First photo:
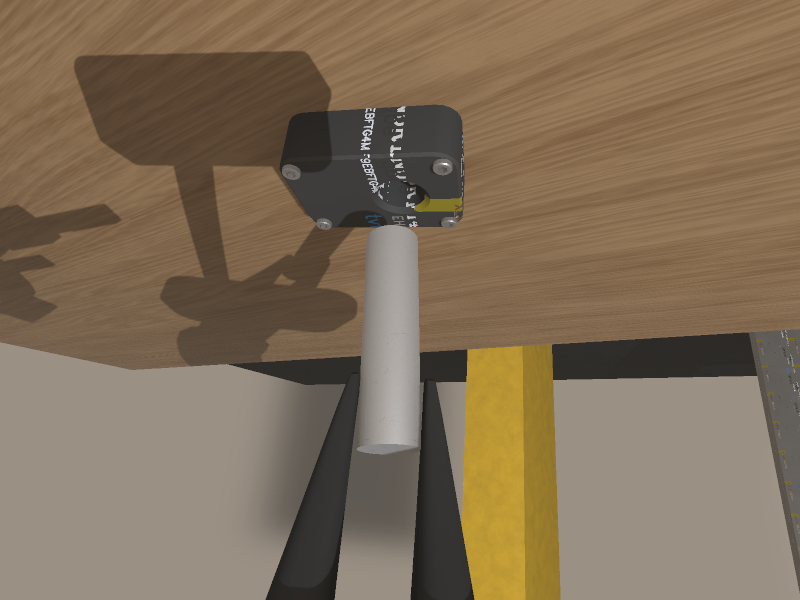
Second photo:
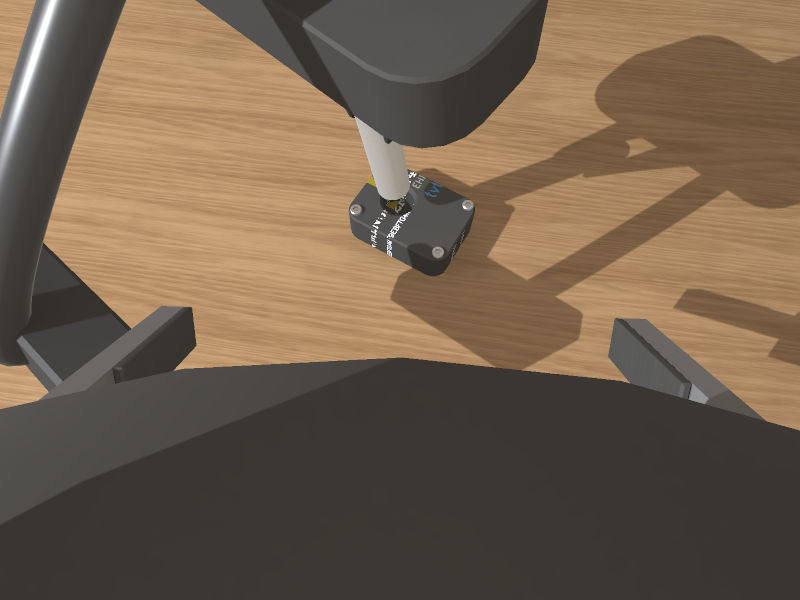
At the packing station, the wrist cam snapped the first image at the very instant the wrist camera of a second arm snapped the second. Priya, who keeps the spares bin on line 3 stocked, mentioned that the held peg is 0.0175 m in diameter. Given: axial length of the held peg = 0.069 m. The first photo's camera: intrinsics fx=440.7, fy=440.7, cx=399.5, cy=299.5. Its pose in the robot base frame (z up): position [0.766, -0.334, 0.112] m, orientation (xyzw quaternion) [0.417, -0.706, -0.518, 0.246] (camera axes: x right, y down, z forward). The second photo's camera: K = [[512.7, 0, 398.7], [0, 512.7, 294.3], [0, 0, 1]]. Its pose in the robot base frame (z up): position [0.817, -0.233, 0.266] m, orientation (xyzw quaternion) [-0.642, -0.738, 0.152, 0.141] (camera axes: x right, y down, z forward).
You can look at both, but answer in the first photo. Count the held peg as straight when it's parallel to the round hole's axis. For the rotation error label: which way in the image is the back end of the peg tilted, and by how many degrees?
Right, 4°
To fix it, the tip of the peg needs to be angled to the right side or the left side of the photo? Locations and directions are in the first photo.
It needs to be angled to the right side.
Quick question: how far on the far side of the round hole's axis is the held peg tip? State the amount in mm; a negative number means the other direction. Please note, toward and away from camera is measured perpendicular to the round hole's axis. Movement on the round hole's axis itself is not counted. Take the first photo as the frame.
-6.1
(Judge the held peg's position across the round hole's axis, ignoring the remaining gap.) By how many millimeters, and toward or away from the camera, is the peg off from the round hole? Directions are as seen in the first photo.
6.1 mm toward the camera.
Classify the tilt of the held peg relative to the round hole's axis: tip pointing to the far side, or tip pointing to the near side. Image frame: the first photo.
Far side
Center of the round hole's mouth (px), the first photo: (401, 198)
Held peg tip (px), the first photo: (392, 240)
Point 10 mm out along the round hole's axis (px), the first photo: (398, 221)
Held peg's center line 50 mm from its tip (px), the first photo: (390, 382)
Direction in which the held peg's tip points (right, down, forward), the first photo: [0.00, -0.89, 0.46]
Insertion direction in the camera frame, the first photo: [0.08, -0.94, 0.34]
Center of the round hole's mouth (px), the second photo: (398, 199)
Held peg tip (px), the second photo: (393, 185)
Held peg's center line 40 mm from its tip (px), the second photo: (381, 137)
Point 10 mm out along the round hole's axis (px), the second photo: (398, 189)
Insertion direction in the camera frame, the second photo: [-0.01, 0.41, 0.91]
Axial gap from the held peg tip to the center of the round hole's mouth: 21.1 mm
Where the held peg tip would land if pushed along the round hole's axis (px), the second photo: (393, 208)
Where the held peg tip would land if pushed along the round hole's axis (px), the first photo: (397, 188)
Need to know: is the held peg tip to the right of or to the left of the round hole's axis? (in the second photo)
Left
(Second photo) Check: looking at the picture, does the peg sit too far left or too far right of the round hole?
Too far left
